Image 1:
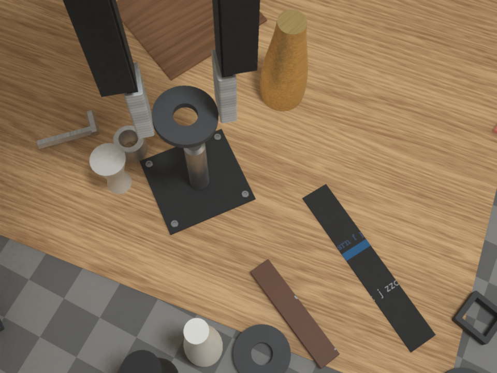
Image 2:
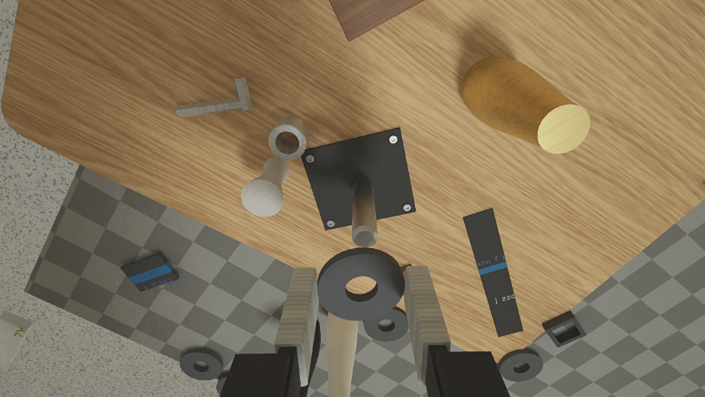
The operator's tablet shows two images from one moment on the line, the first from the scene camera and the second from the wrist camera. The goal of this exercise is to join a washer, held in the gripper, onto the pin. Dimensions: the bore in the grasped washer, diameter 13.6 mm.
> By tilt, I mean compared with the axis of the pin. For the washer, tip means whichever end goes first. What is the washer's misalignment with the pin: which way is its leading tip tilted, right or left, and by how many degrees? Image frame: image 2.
Left, 5.0 degrees
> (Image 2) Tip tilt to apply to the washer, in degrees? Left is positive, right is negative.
-5.0°
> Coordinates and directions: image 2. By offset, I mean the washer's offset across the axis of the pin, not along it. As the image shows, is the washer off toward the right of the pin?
No
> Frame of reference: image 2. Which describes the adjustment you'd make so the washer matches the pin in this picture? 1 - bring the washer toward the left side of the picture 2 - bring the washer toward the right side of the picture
2
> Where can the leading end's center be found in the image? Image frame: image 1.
(185, 118)
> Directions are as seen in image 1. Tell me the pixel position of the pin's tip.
(194, 144)
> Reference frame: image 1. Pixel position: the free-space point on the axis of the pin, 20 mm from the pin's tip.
(191, 128)
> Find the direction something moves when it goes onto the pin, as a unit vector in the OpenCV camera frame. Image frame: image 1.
[-0.02, 0.37, 0.93]
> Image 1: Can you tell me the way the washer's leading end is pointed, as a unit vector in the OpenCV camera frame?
[-0.11, 0.36, 0.92]
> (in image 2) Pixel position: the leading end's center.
(360, 281)
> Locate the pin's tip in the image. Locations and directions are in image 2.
(364, 238)
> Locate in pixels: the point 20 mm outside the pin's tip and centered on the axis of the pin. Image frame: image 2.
(365, 263)
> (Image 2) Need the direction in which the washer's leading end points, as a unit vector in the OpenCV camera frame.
[-0.08, -0.48, 0.87]
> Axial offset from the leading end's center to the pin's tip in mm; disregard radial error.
32.5 mm
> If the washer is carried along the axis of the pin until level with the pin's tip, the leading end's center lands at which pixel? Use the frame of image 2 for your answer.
(359, 238)
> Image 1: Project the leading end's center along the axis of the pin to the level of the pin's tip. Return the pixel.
(189, 144)
